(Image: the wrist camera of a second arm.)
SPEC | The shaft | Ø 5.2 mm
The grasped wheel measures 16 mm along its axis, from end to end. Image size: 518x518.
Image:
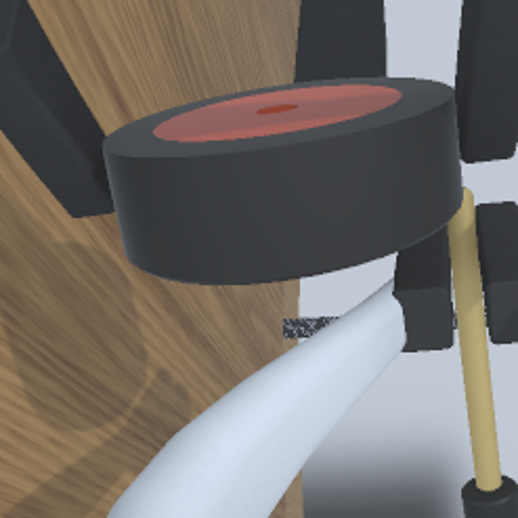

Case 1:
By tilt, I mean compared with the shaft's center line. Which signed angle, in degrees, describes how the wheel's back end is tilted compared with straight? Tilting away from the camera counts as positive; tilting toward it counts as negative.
-6°

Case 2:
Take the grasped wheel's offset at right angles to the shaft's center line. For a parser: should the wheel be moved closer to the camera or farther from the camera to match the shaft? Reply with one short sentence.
It should be moved farther from the camera.

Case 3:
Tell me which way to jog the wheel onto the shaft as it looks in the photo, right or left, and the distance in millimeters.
Right, 26.9 millimeters

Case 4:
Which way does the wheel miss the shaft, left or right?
left
